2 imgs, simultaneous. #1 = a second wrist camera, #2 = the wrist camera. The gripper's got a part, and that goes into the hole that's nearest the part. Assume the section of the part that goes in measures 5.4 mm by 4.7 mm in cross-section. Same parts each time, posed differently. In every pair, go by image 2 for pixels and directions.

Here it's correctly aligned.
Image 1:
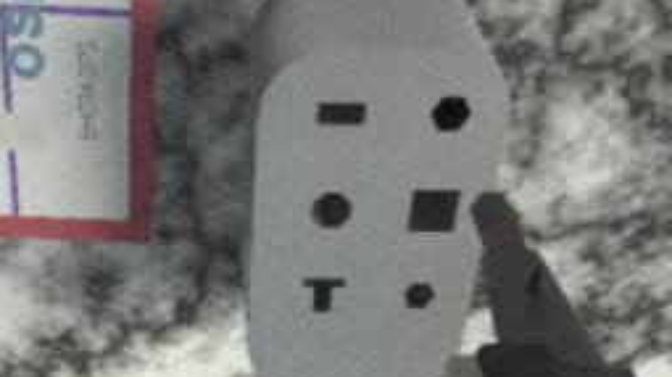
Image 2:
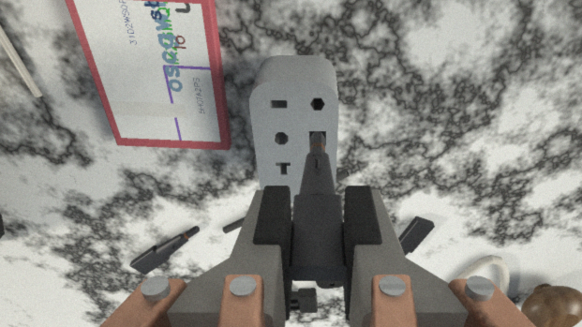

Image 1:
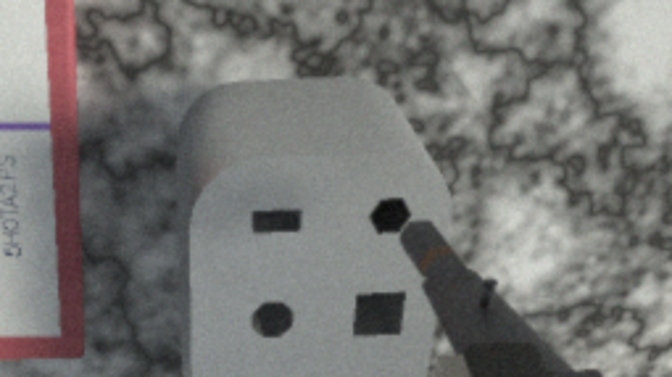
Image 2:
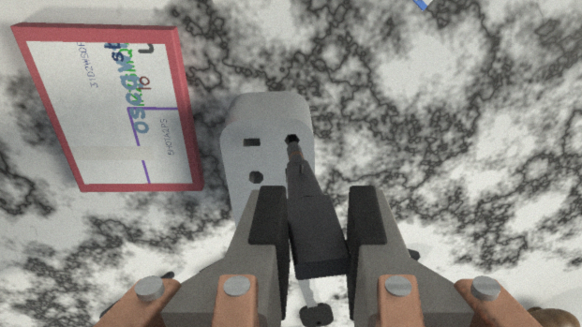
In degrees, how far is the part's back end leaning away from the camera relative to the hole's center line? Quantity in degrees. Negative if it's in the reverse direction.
0

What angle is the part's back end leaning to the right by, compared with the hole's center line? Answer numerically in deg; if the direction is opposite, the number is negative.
5

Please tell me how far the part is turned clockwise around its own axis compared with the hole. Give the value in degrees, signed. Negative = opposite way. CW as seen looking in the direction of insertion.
1

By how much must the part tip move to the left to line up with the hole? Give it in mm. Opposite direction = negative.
0.4
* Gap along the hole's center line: 11.1 mm
